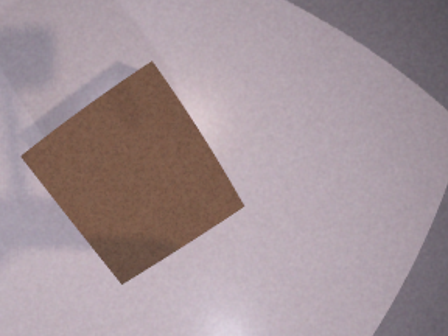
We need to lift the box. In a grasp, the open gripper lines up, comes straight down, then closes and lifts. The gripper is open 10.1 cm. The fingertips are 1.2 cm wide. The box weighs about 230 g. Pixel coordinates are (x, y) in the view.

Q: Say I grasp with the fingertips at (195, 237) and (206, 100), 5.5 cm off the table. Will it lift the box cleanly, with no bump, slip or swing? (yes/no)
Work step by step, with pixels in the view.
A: Way in: clear.
The fingers overlap it by 3.1 cm from their tips.
They meet a corner or a slope.
That's too steep for friction to hold.
Answer: no
